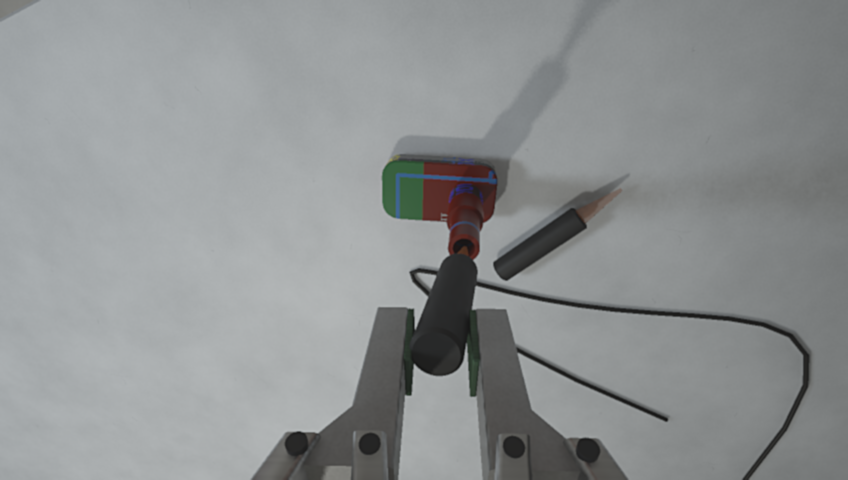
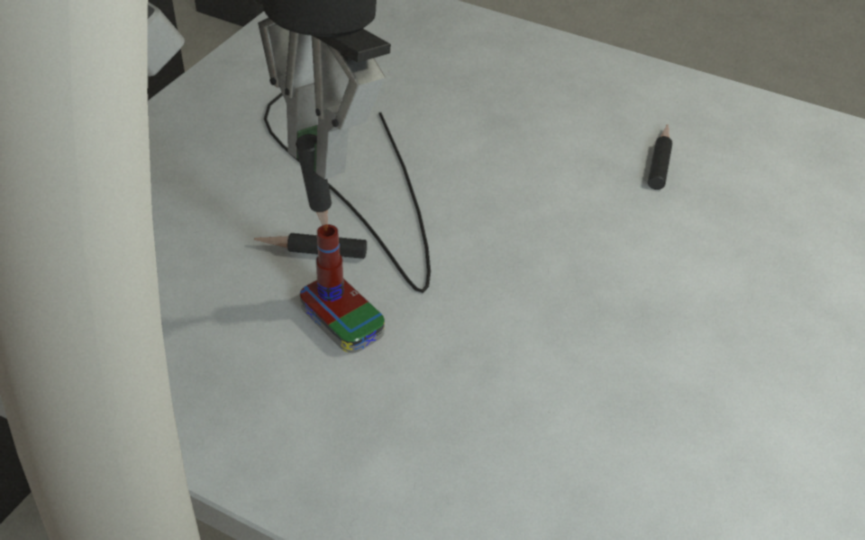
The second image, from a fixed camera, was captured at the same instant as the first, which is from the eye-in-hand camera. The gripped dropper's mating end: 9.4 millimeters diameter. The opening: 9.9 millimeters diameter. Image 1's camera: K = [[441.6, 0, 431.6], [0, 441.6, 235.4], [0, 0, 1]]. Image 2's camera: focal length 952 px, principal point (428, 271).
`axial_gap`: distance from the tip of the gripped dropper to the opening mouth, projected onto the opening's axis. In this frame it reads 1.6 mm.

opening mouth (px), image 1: (463, 248)
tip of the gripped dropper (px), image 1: (464, 248)
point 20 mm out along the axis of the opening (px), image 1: (462, 272)
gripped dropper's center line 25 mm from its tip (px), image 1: (459, 269)
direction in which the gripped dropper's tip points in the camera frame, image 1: [0.16, -0.30, 0.94]
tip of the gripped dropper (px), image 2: (325, 229)
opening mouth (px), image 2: (327, 231)
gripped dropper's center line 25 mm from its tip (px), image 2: (320, 205)
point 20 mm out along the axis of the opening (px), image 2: (326, 208)
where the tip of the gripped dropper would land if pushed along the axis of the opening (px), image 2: (325, 231)
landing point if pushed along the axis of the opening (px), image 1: (465, 246)
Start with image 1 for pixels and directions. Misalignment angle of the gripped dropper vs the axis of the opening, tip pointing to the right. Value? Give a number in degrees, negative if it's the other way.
4.3
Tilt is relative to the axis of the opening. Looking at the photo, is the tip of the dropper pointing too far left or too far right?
It's pointing too far right.
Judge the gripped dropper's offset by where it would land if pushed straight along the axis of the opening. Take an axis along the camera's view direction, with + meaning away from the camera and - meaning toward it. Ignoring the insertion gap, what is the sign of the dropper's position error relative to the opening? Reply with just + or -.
-
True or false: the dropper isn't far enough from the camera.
True
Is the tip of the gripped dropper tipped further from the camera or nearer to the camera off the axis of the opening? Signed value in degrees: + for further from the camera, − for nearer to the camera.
9.4
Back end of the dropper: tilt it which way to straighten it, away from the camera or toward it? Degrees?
Away from the camera, 9.4°
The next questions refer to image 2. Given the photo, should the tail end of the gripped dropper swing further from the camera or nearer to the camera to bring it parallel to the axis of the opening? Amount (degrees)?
further, 9.0 degrees
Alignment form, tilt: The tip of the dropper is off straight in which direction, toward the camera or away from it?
The tip is off straight by 9.0° away from the camera.
